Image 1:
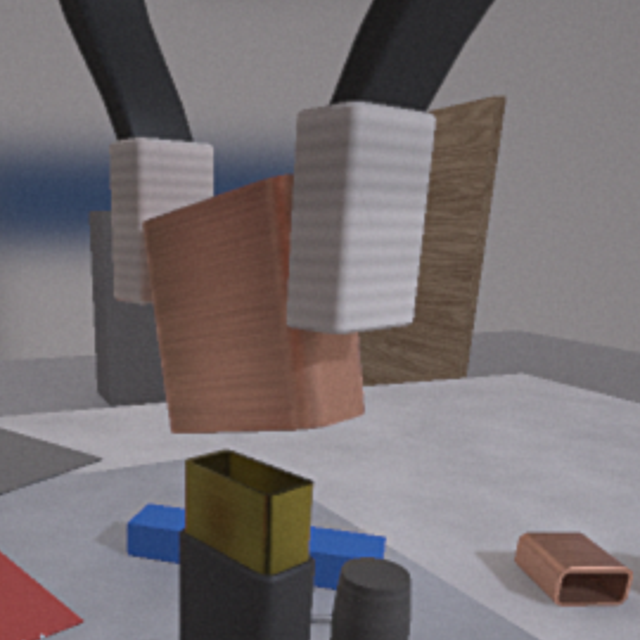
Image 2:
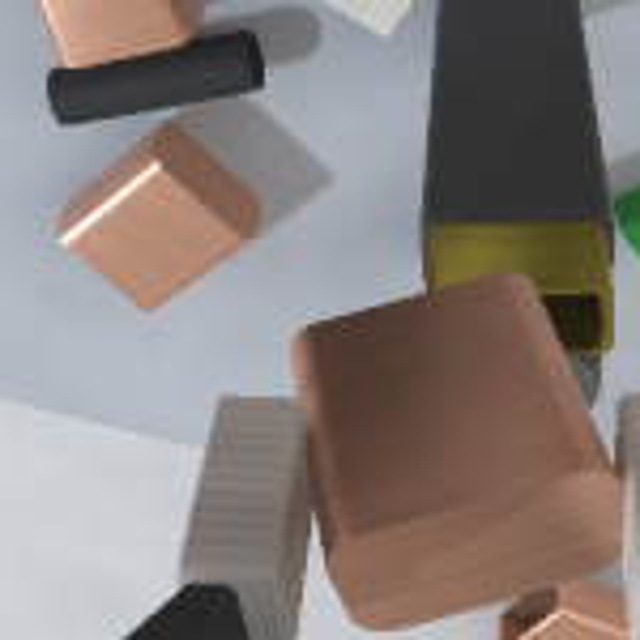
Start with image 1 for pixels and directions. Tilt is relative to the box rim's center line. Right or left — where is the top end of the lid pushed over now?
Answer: It is pushed over to the left.
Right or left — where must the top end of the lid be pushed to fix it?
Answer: It must be pushed to the right.
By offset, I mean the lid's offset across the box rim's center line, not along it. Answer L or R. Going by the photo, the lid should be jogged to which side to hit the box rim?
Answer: L
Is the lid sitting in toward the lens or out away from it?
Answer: in
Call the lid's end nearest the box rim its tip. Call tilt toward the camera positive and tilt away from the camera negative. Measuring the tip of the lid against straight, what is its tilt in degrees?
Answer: +10°
